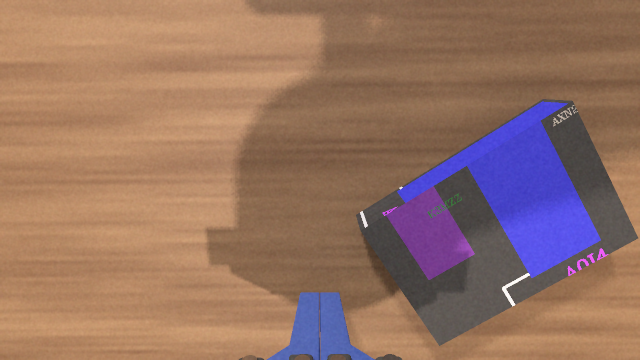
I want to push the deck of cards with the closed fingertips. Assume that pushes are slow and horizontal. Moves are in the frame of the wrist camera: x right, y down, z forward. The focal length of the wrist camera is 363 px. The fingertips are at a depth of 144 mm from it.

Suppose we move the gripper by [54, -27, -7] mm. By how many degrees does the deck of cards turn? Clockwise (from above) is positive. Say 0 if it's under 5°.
0
